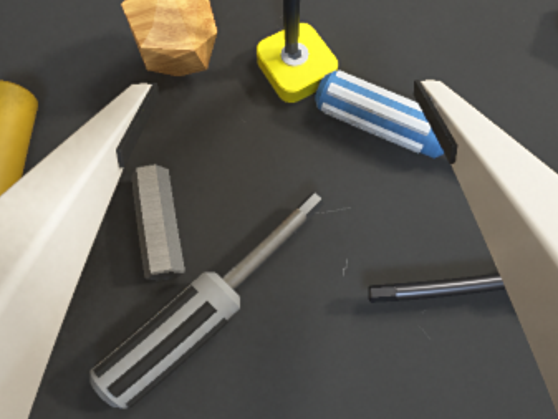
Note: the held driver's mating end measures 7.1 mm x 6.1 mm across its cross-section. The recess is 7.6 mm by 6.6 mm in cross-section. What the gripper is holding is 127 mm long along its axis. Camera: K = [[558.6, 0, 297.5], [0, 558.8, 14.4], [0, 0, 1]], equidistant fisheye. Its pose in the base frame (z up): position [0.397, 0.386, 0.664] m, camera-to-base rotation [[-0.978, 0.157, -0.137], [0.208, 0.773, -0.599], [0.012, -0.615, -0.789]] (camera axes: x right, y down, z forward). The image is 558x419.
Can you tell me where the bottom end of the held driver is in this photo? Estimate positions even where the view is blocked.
x=291, y=49

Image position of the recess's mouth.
x=294, y=53

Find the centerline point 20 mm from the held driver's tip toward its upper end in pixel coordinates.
x=291, y=24

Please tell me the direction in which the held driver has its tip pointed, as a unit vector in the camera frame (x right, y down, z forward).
[-0.01, 0.61, 0.79]

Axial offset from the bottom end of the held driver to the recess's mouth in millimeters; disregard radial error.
0.2 mm

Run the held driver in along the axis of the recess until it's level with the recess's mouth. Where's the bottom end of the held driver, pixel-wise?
x=291, y=49

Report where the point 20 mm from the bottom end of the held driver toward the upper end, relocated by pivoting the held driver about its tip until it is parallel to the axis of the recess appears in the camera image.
x=291, y=24

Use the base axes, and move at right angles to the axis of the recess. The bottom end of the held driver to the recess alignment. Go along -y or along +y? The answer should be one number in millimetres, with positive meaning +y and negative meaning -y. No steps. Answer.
2.4

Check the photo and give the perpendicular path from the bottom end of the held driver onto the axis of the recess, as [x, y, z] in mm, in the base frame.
[-1.1, 2.4, 0.0]

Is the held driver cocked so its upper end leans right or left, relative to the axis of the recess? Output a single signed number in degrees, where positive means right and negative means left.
0.0

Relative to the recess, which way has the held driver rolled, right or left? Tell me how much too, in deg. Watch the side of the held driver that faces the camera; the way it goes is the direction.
Can't tell exactly from this view: probably between 15.0° left and 17.0° right. A closer look or another angle would help.

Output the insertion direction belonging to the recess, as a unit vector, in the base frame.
[0.00, 0.00, -1.00]

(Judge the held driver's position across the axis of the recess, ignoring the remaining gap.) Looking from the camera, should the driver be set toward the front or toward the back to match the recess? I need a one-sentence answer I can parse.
It should be set toward the front.

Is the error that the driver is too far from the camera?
Yes

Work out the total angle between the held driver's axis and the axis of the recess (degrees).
0.0
